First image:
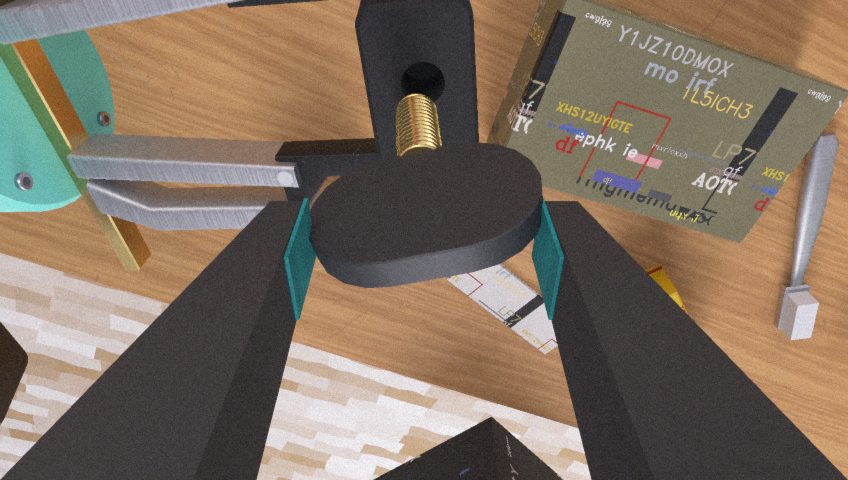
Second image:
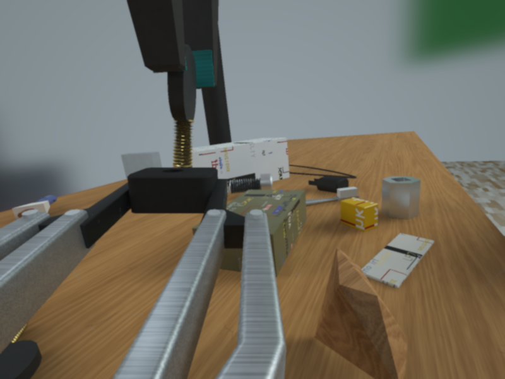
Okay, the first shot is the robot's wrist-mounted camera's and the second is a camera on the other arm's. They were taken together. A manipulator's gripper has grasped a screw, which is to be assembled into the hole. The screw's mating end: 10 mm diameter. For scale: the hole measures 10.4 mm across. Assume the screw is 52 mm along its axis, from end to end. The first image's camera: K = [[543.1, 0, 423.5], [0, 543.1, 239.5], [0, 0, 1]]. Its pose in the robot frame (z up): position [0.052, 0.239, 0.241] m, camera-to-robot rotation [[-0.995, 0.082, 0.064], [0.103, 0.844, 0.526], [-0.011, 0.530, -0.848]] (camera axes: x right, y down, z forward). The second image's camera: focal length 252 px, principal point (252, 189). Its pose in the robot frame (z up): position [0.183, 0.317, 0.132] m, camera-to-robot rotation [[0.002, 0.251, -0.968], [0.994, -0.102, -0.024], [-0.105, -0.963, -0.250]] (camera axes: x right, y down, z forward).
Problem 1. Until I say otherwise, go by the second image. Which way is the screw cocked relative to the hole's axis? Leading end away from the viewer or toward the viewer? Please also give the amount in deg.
0°
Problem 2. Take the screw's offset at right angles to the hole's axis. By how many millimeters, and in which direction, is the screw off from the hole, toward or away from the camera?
3.7 mm toward the camera
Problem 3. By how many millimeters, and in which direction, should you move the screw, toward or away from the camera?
3.7 mm away from the camera
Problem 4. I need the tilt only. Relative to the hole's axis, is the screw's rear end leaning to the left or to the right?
Right
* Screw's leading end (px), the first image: (416, 111)
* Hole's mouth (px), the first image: (422, 83)
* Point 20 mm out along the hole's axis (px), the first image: (424, 121)
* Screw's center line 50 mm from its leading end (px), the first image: (428, 258)
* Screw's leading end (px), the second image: (182, 166)
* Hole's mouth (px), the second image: (173, 170)
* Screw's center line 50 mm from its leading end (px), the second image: (185, 56)
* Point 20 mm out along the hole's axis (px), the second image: (170, 130)
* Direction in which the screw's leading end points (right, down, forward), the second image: [-0.08, 0.97, 0.21]
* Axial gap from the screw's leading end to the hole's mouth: 2.7 mm
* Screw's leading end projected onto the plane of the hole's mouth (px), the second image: (182, 171)
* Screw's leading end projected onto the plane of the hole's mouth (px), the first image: (416, 106)
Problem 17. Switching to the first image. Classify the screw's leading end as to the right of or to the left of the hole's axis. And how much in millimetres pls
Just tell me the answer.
Left, 1.8 mm
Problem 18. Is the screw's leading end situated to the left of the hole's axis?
Yes
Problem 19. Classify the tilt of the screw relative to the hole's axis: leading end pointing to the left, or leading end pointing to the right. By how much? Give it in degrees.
Left, 2°
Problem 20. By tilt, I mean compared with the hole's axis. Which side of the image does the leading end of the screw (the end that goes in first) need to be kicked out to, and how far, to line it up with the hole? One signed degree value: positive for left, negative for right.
-2°
